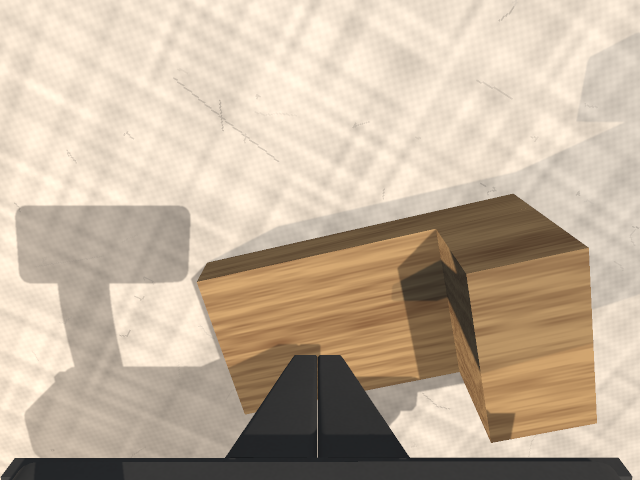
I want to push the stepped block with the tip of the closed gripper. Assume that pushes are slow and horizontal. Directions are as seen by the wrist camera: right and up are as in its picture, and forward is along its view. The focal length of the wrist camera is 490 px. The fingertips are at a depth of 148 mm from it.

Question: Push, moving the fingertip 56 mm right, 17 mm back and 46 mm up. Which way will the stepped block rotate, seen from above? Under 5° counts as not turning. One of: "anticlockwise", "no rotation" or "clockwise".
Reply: clockwise

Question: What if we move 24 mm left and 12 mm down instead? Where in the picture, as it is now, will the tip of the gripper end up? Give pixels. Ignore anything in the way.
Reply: [239, 401]

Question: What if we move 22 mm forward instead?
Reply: [317, 345]

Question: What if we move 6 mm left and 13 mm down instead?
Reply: [296, 404]
